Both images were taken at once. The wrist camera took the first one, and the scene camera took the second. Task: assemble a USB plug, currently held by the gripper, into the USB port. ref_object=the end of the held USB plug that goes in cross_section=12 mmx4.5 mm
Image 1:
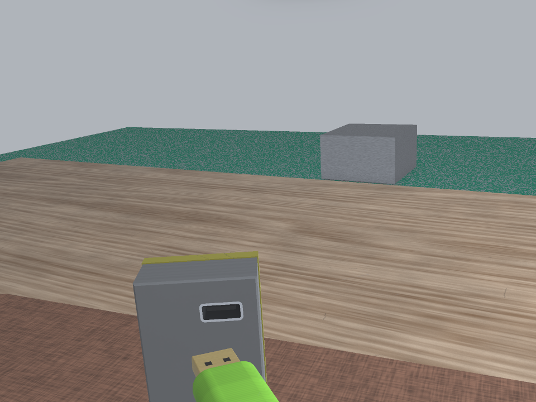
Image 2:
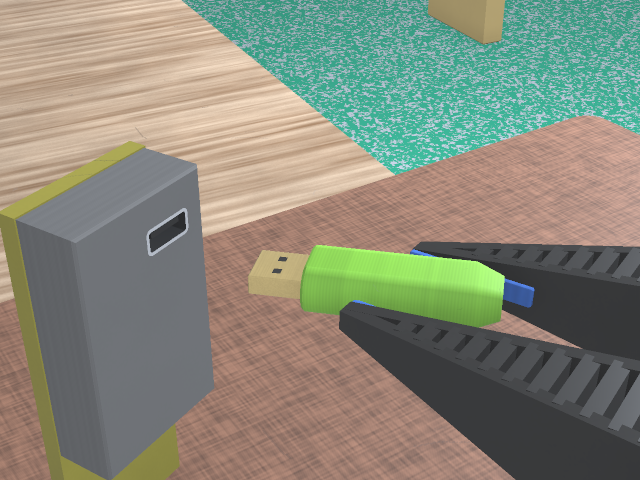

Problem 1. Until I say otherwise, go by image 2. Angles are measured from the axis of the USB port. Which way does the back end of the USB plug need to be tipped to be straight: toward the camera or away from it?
The back end needs to be tipped toward the camera.
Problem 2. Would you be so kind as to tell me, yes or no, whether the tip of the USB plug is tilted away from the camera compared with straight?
No
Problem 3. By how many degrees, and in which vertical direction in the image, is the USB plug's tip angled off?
13° down
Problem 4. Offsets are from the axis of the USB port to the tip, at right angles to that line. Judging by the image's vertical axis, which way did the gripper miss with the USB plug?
Down
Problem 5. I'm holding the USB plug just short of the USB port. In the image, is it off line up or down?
down
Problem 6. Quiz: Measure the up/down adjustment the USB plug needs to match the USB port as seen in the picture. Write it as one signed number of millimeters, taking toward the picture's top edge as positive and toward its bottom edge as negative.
+2 mm
